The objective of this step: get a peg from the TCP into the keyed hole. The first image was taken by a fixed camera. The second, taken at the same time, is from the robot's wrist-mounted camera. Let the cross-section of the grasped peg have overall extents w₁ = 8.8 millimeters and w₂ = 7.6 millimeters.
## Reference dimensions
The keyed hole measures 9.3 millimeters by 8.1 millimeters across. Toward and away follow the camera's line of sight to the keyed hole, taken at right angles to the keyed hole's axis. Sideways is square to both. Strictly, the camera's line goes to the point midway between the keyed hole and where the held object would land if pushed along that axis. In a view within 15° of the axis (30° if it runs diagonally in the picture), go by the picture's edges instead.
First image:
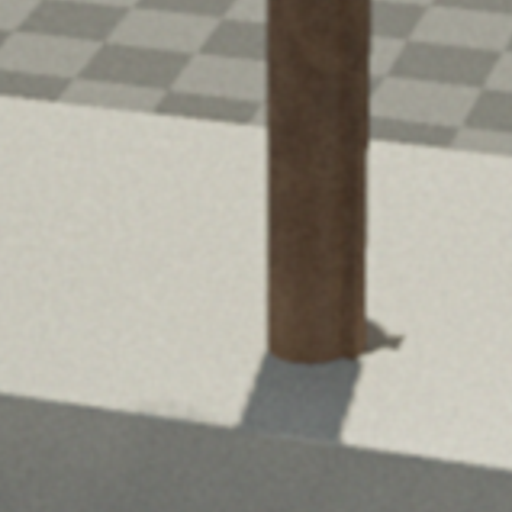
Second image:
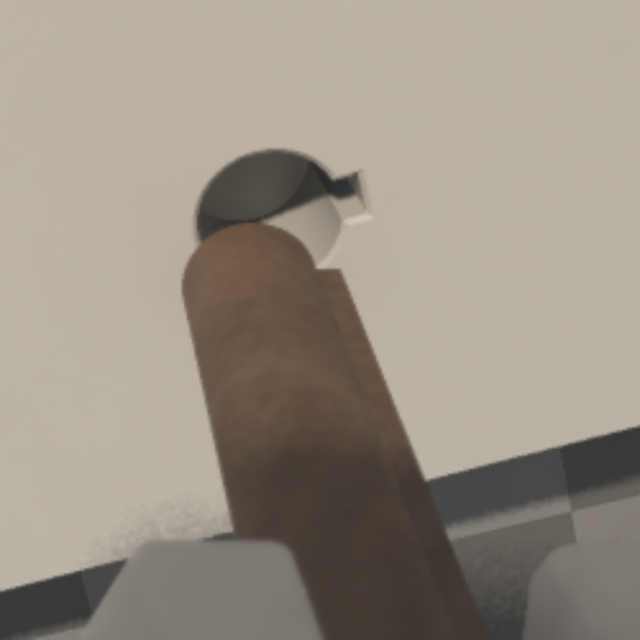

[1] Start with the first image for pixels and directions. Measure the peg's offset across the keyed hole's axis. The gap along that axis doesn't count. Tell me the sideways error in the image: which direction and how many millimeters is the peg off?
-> Left, 3 mm
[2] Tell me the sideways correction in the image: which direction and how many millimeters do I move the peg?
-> Right, 3 mm
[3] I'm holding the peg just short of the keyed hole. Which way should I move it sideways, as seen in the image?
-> Right.
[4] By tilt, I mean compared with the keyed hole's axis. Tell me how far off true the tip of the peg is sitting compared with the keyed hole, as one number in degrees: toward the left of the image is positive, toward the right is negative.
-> -2°
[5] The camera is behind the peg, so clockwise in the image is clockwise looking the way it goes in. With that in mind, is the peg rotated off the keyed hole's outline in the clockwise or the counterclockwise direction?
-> It's rotated off in the clockwise direction.
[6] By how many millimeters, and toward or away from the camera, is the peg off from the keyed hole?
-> 3 mm toward the camera.
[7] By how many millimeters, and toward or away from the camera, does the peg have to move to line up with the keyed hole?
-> 3 mm away from the camera.
